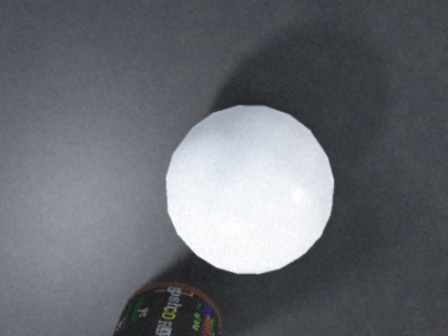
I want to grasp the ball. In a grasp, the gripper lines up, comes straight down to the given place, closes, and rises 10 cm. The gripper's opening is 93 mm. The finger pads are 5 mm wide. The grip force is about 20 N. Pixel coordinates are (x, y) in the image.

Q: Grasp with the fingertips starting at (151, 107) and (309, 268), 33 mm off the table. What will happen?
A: It's held firmly, and lifts cleanly.
